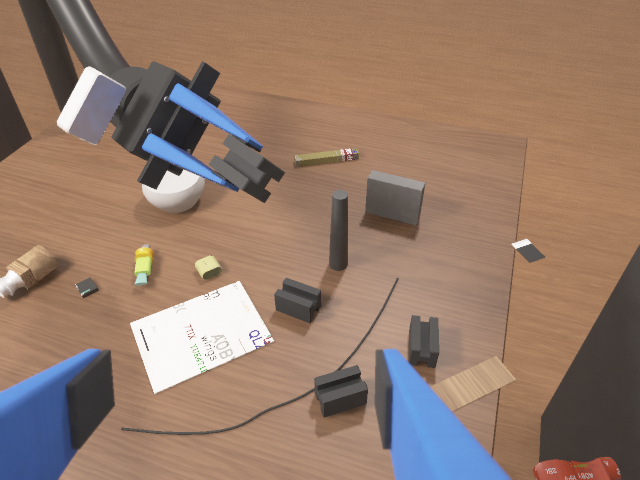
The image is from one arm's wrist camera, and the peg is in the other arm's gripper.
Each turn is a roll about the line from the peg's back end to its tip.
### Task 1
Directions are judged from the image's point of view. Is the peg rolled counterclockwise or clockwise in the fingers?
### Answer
Clockwise
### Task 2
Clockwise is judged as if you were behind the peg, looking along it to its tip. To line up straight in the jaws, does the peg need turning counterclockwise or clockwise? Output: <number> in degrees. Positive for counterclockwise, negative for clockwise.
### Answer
-3
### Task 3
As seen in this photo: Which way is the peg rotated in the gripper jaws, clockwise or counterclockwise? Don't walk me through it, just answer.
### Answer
Clockwise
